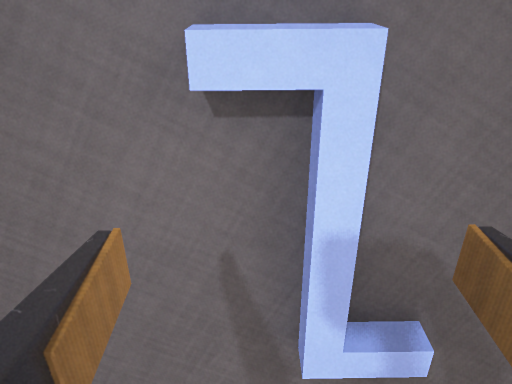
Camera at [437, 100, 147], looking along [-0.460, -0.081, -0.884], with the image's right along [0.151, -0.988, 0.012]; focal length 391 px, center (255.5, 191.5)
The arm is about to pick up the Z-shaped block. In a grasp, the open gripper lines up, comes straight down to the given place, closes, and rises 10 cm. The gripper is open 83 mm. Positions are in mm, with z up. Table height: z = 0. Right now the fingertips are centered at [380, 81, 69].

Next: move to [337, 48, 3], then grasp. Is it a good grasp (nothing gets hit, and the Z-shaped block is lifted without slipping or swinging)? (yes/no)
yes

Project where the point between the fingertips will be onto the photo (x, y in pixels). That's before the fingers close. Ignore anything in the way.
[330, 251]

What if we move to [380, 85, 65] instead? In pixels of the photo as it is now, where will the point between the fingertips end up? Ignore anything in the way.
[275, 243]
